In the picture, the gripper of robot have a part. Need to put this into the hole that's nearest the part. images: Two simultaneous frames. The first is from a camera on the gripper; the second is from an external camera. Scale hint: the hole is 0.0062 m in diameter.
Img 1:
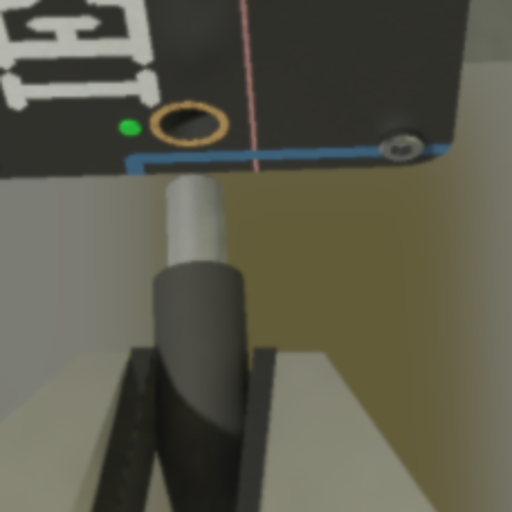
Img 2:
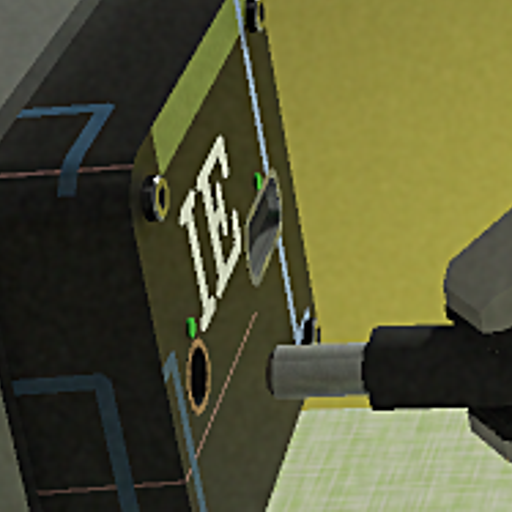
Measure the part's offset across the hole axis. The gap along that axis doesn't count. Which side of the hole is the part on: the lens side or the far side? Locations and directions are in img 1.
the lens side
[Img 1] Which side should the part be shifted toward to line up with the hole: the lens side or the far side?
the far side
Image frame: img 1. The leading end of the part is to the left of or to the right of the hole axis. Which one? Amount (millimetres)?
right, 0.6 mm
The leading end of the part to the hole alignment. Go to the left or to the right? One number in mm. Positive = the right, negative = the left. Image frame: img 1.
-0.6
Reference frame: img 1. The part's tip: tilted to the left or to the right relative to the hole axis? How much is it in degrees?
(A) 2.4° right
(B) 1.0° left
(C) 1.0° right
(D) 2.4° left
D
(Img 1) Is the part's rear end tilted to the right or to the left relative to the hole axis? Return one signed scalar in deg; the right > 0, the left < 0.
2.4
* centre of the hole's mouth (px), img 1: (189, 124)
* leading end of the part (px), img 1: (194, 182)
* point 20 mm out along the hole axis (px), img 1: (187, 302)
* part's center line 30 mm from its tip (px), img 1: (206, 472)
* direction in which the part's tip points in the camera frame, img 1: [-0.08, -0.86, 0.51]
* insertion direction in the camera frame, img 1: [-0.04, -0.86, 0.52]
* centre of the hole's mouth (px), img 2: (198, 376)
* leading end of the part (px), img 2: (270, 372)
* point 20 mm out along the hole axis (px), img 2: (388, 362)
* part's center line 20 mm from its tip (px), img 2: (460, 365)
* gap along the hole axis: 7.3 mm
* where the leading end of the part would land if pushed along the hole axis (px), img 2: (201, 377)
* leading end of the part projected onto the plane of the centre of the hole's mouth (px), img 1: (195, 120)
